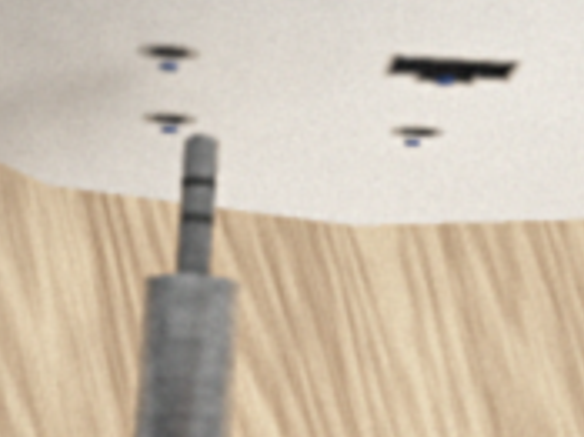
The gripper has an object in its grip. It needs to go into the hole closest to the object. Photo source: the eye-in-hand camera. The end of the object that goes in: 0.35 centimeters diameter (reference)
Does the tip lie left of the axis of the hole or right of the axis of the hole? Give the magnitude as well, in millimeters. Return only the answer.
Right, 3.7 mm
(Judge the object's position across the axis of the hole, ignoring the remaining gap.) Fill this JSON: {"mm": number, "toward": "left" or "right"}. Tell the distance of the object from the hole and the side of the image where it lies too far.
{"mm": 3.7, "toward": "right"}
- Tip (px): (201, 136)
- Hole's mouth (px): (168, 52)
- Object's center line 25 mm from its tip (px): (184, 400)
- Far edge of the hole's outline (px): (168, 57)
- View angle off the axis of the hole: 74.3°
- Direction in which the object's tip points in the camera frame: [0.04, -0.95, 0.32]
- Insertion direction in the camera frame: [0.03, -0.94, 0.33]
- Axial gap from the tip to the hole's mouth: 8.7 mm
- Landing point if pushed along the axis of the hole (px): (207, 50)
